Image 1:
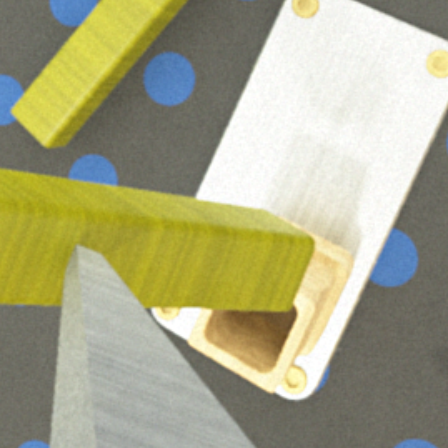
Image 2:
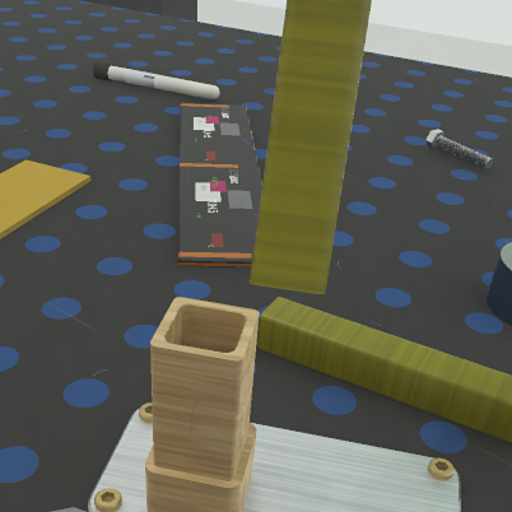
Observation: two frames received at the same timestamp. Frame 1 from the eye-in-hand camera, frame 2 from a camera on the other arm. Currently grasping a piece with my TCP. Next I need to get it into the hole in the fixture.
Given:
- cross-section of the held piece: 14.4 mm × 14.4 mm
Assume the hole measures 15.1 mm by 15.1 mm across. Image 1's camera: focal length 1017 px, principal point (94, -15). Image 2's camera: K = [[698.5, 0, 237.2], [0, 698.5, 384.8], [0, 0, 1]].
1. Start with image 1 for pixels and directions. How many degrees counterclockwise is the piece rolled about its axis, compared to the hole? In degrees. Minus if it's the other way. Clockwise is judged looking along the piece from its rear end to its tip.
3

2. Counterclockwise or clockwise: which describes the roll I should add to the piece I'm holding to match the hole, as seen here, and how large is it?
Clockwise, 3°.

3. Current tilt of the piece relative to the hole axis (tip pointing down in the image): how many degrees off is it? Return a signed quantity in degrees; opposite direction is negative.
10

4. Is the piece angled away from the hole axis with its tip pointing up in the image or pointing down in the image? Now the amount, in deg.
Down, 10°

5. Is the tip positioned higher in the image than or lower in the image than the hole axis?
Higher

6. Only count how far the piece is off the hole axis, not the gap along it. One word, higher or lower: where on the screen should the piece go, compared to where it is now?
lower
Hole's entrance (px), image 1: (250, 323)
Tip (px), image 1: (272, 258)
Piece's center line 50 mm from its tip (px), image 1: (83, 241)
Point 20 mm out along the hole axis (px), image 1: (226, 347)
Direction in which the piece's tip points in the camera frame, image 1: [0.67, 0.24, 0.70]
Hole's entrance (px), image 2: (206, 327)
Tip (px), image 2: (288, 285)
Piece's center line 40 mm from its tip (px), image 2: (320, 66)
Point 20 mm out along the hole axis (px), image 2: (209, 242)
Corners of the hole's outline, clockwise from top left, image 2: (182, 302), (248, 314), (233, 353), (161, 341)
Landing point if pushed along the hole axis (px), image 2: (282, 340)
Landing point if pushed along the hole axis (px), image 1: (285, 247)
